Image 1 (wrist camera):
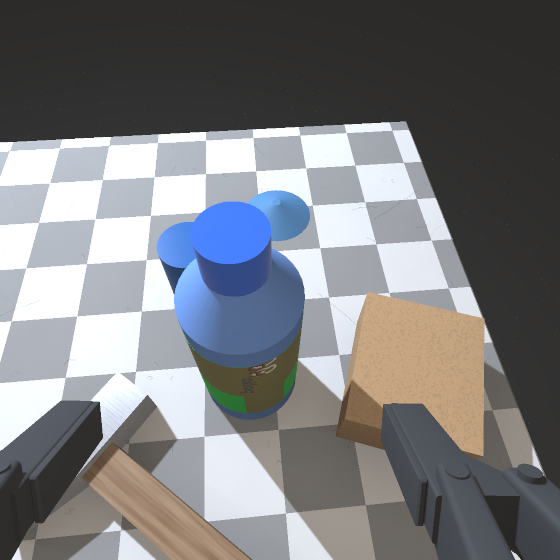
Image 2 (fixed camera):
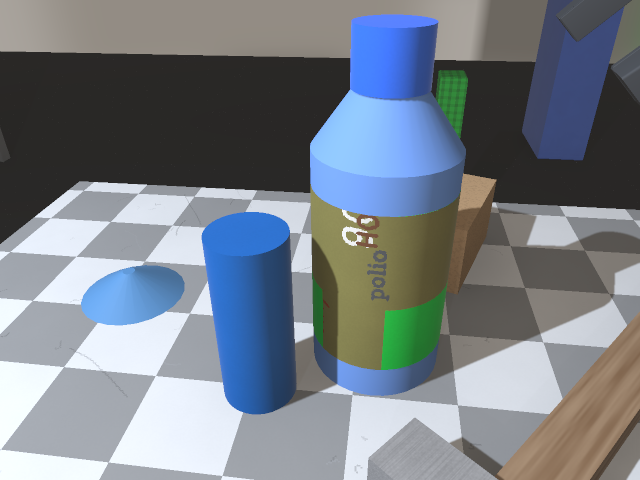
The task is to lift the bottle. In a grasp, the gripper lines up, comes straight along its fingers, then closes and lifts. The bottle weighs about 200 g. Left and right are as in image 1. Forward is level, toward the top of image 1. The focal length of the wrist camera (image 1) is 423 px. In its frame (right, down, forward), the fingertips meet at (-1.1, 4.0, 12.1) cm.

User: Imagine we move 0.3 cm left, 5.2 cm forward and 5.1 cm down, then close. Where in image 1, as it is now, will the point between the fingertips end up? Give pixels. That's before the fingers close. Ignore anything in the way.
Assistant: (248, 331)

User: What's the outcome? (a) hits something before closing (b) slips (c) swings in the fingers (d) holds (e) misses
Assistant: d

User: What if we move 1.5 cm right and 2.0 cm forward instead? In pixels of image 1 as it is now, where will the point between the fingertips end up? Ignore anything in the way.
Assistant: (294, 355)

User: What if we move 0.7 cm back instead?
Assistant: (240, 446)
